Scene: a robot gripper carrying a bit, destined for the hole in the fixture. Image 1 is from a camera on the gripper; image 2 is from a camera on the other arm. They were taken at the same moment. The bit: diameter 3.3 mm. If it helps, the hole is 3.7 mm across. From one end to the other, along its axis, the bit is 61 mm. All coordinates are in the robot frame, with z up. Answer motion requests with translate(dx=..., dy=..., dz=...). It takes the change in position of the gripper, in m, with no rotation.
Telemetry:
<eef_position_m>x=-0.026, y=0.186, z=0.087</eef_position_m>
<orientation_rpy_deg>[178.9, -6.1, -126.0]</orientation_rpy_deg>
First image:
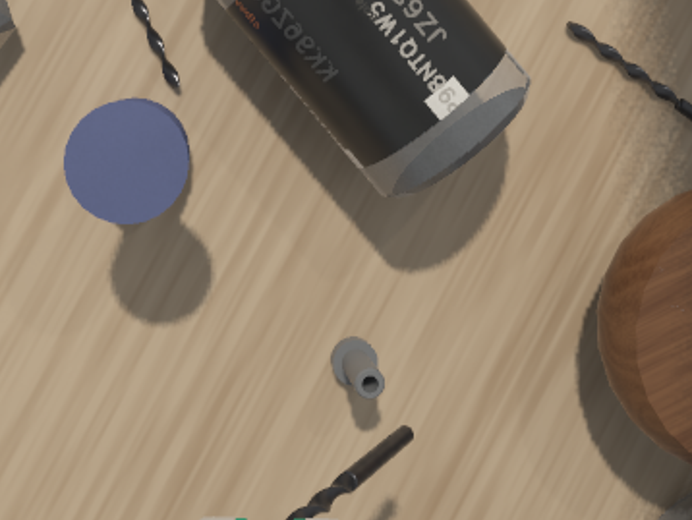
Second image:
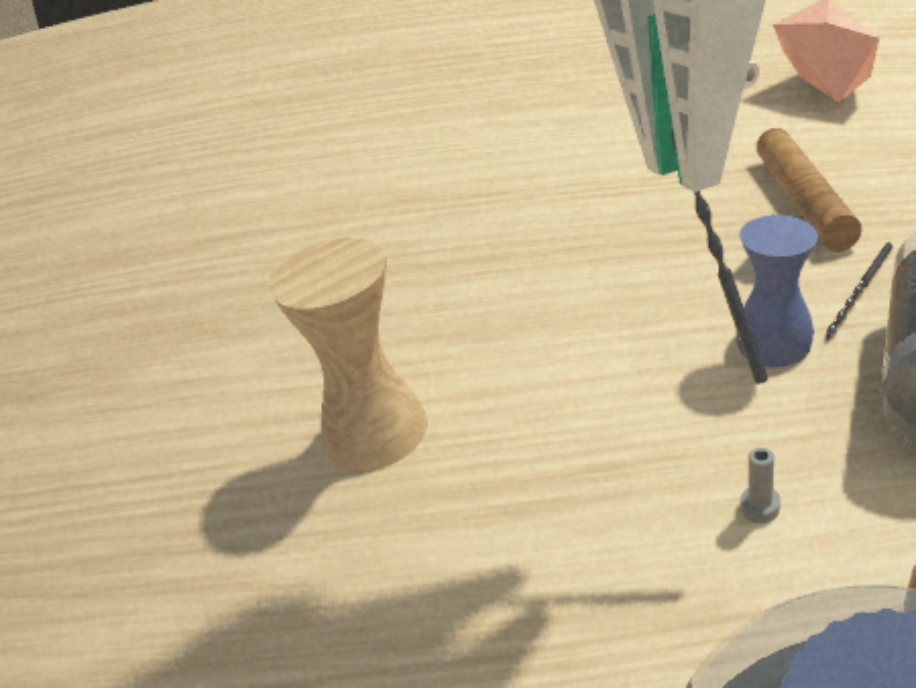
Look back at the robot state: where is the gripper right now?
x=-0.026, y=0.186, z=0.087
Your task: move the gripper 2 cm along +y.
translate(dx=0.000, dy=0.020, dz=0.000)
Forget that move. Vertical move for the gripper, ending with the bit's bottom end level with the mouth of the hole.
translate(dx=0.000, dy=0.000, dz=-0.026)
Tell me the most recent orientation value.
[178.9, -6.1, -126.0]
